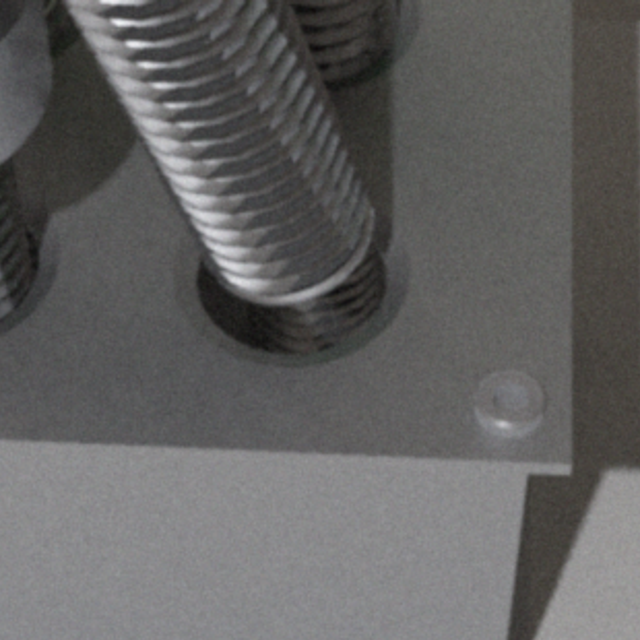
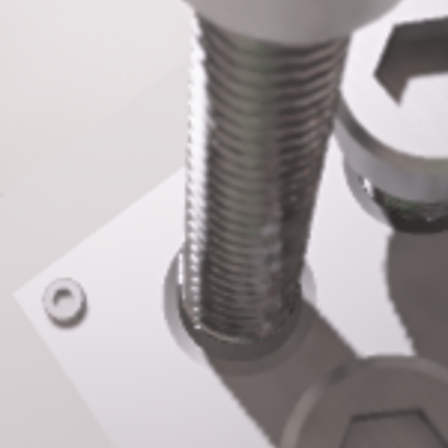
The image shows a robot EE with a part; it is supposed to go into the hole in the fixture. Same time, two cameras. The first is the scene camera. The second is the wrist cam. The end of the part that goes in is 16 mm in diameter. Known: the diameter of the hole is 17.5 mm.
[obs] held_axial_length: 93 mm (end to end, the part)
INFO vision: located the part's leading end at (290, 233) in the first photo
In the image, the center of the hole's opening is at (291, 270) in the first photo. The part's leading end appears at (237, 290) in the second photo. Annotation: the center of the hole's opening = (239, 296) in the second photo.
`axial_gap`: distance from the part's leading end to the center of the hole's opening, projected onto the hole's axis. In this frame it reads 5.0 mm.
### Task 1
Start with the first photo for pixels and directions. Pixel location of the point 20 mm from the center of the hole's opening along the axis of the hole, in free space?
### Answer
(287, 125)
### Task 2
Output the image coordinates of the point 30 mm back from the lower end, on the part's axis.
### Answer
(192, 29)
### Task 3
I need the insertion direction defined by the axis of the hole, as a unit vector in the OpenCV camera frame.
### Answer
[0.00, 0.53, 0.85]
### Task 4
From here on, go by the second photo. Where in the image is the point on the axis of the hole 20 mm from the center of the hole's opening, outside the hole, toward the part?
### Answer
(226, 265)
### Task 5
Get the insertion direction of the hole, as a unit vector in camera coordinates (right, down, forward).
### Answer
[0.14, 0.40, 0.91]
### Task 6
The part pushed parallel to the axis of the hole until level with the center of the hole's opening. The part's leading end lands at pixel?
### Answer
(240, 297)
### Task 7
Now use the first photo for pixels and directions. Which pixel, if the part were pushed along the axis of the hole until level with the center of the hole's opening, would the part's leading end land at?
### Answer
(291, 267)
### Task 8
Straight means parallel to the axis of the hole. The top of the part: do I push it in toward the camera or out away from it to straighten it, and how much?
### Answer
Out away from the camera, 4 degrees
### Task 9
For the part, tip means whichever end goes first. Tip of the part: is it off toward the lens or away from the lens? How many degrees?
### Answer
Away from the lens, 4°
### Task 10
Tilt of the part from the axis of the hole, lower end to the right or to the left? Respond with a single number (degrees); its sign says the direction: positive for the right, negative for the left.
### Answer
14
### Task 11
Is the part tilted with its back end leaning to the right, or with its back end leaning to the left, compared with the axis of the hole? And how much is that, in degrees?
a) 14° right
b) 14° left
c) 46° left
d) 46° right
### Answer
b
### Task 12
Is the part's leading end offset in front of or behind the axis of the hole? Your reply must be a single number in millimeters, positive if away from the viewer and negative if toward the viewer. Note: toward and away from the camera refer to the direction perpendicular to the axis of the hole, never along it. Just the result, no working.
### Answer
0.3
